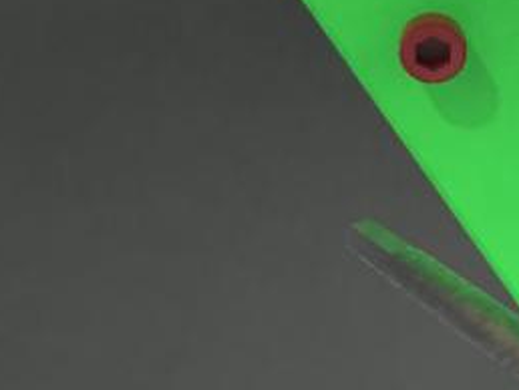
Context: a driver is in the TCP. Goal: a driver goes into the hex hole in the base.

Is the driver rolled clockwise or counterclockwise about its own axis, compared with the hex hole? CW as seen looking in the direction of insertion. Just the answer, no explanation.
clockwise

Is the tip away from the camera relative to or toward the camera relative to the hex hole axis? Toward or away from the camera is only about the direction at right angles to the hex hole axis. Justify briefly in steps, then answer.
Tip at [363, 236], hex hole at [433, 53]
Gap along the axis ≈ 30.4 mm
Pushed straight in, it lands at [376, 135]
Its miss has a component of 84.8 px away from the camera
Scale that way ≈ 8.97 px/mm
Offset = 84.8 / 8.97 = 9.5 mm
=> away

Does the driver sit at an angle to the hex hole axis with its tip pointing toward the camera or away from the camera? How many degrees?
away, 6 deg

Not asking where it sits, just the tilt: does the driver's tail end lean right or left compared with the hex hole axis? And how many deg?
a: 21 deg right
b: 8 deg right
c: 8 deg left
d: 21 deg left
a
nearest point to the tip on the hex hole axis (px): [432, 137]
